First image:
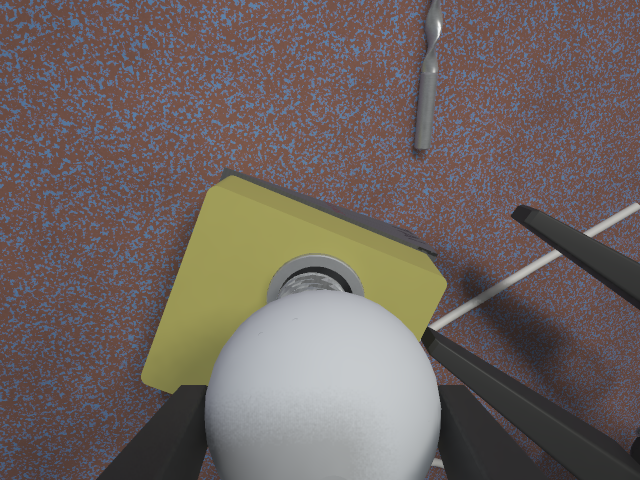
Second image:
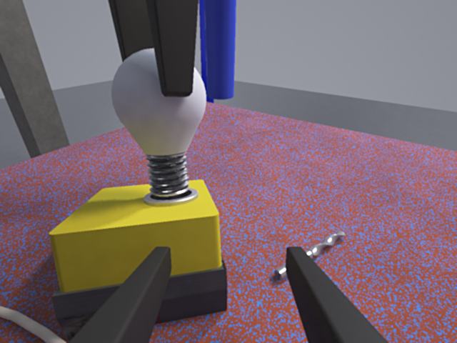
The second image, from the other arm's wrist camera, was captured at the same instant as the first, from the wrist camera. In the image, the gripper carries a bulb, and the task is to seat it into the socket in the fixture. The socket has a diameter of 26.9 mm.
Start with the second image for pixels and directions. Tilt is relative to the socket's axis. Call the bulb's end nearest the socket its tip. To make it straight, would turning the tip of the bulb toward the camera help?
Yes
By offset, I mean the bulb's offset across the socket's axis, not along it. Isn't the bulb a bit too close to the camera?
No
